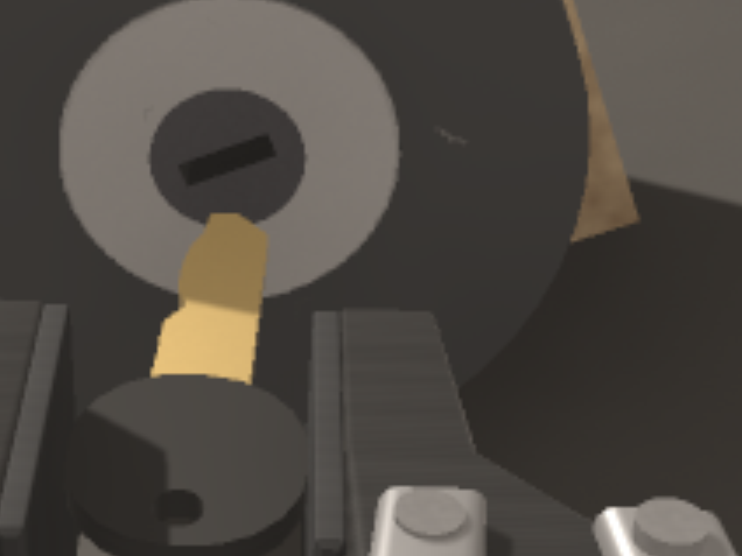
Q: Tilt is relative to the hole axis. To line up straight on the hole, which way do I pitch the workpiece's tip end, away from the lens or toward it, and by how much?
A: Away from the lens, 6°
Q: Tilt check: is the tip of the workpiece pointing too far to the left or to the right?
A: right
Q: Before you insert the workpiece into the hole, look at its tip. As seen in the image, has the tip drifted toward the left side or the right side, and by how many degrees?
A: The right side, 3 degrees
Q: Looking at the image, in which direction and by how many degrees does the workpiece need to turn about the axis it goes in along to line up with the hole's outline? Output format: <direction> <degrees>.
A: counterclockwise 23
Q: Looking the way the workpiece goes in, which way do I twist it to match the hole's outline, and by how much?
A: Counterclockwise, 23°
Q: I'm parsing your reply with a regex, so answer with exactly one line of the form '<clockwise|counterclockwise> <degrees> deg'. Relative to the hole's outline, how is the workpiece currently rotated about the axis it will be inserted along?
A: clockwise 23 deg
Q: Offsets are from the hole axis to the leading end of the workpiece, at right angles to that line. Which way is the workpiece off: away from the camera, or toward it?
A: away
